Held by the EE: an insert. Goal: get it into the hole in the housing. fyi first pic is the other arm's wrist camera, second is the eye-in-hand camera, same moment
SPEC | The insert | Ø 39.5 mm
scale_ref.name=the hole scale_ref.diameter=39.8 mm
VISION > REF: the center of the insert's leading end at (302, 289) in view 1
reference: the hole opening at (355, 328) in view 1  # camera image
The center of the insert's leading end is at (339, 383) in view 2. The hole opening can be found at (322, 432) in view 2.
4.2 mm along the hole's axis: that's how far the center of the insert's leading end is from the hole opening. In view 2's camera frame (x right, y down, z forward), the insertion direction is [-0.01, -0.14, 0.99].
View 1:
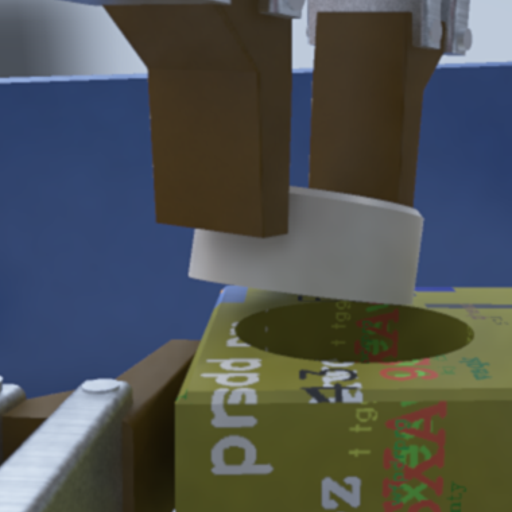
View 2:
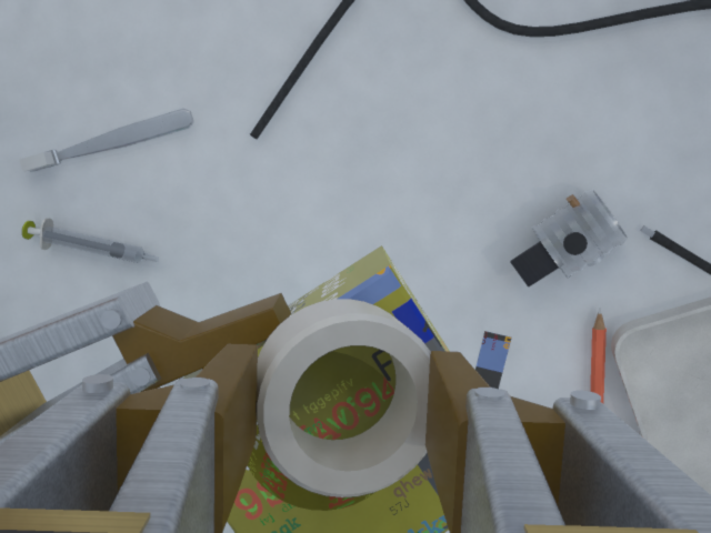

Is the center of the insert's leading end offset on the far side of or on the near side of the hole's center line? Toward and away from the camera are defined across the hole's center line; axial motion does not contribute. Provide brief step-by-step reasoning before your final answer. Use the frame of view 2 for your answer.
View 2: leading end at (339, 383), hole at (322, 432)
View 1: leading end at (302, 289), hole at (355, 328)
Let g be the gap along the axis, d the offset away from view 2's camera, and s the offset to the right in view 2
s ≈ 3.0 mm
In view 2 it looks -11.0 mm out along the axis: 0.37 g + 0.93 d - 0.02 s = -11.0
In view 1 it looks 6.6 mm out along the axis: 0.97 g - 0.14 d + 0.21 s = 6.6
Solving: g = 4.2 mm, d = -13.4 mm
Final answer: near side

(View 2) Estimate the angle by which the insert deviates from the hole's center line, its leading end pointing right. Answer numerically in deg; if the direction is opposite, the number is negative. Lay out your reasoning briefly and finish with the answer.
Leading end at (339, 383)
10 mm back along its center line: (348, 398)
If it were straight, that would be at (338, 398)
The difference has a component of 9.6 px right
At about 4.68 px/mm, that's 9.6 / 4.68 = 2.1 mm
Its rear end leans asin(2.1 / 10) = 12° that way, so its leading end points left
Final answer: -12

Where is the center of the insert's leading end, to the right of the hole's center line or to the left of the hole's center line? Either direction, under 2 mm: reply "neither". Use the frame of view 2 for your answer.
right
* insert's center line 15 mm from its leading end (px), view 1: (313, 206)
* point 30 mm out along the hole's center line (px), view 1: (361, 147)
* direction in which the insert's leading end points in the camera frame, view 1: [-0.13, 0.99, -0.04]
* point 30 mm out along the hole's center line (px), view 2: (315, 491)
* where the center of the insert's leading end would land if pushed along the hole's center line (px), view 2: (339, 378)
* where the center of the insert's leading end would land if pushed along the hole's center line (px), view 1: (302, 312)

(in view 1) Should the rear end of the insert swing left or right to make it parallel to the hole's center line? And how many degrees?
left, 6 degrees

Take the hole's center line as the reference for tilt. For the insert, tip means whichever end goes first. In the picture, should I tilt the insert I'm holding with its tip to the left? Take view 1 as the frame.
No
